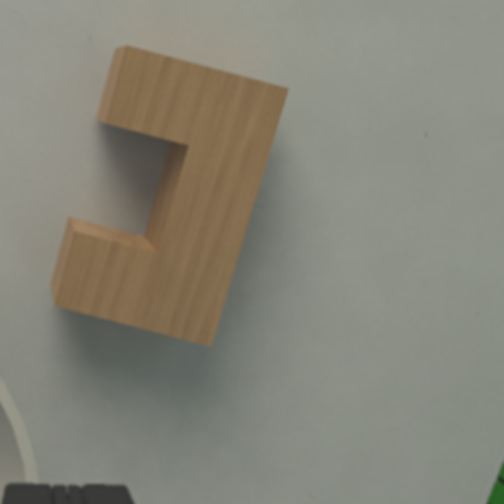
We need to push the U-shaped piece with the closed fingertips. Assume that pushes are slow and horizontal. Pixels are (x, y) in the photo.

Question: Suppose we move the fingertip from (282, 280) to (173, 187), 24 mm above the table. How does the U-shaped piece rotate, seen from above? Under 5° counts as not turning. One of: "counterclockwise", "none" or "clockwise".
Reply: none
